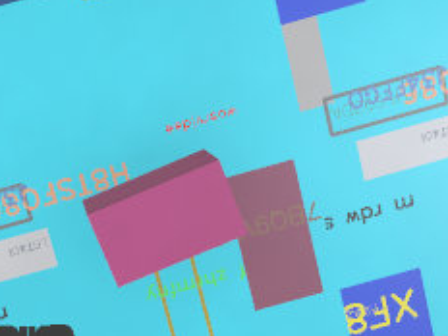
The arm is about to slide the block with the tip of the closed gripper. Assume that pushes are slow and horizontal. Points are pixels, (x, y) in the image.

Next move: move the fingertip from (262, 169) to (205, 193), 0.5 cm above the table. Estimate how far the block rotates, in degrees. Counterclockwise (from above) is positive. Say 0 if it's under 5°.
0
